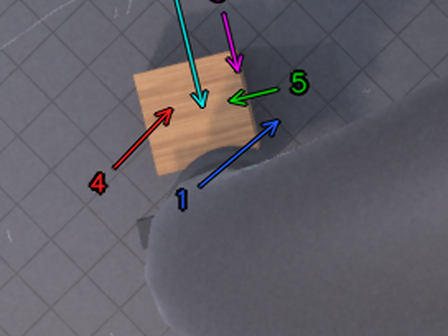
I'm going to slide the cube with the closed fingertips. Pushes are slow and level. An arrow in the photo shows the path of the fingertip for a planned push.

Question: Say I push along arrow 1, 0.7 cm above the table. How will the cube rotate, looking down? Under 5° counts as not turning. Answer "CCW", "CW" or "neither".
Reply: CCW
